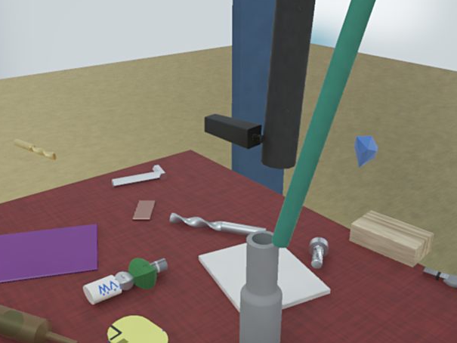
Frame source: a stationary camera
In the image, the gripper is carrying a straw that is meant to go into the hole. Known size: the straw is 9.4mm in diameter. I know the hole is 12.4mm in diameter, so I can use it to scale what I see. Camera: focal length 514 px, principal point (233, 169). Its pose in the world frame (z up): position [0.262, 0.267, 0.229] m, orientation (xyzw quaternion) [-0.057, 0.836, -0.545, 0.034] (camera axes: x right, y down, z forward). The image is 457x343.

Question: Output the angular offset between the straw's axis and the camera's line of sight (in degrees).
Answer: 50
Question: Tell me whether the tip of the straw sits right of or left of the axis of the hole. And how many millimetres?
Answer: 9 mm right
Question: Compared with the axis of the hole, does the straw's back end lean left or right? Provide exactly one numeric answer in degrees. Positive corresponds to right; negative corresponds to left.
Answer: +12
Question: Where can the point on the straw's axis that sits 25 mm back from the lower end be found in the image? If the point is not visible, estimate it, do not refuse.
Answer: (292, 205)
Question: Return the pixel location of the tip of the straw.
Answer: (280, 241)
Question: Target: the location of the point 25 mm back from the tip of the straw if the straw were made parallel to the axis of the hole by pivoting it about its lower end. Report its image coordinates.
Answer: (282, 199)
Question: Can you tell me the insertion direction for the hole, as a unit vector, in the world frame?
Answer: [0.00, 0.00, -1.00]
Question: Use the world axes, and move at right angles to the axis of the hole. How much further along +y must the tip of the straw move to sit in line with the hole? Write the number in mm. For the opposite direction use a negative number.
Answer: -8
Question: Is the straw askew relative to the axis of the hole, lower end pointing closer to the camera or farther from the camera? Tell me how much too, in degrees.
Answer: 9° farther
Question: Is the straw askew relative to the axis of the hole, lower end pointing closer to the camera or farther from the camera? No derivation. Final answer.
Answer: Farther
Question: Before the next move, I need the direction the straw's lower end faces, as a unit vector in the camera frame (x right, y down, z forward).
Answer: [-0.20, 0.81, 0.55]
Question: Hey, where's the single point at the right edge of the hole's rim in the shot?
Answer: (274, 239)
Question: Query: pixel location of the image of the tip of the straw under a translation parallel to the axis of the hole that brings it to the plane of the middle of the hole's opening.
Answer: (279, 248)
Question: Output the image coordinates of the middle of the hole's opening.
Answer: (263, 238)
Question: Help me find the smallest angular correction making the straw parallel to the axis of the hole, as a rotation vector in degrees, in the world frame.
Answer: [9, 13, 0]
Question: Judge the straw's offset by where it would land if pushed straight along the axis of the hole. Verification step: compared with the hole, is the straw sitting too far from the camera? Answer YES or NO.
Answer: NO
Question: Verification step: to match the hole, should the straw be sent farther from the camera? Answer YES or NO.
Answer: YES
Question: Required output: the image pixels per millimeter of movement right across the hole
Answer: 1.8
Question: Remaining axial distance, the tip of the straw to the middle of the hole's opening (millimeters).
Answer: 4 mm
